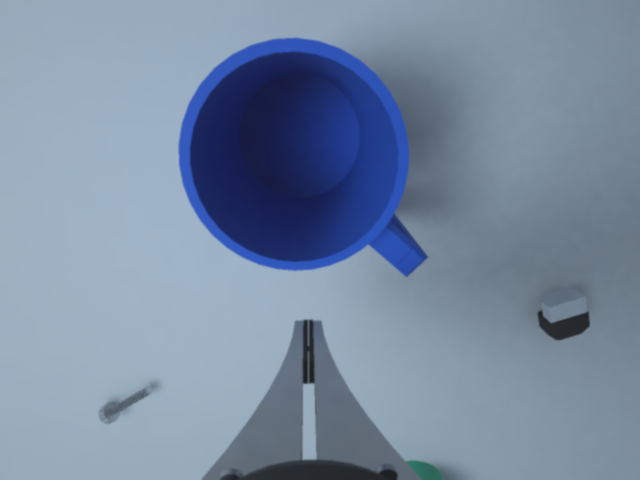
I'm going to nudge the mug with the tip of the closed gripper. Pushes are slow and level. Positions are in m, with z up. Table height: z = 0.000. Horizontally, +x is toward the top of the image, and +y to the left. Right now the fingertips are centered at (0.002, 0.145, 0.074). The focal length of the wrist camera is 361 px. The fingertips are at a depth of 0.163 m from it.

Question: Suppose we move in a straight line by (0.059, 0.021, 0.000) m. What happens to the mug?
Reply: It slides, and turns clockwise by about 20° (seen from above).
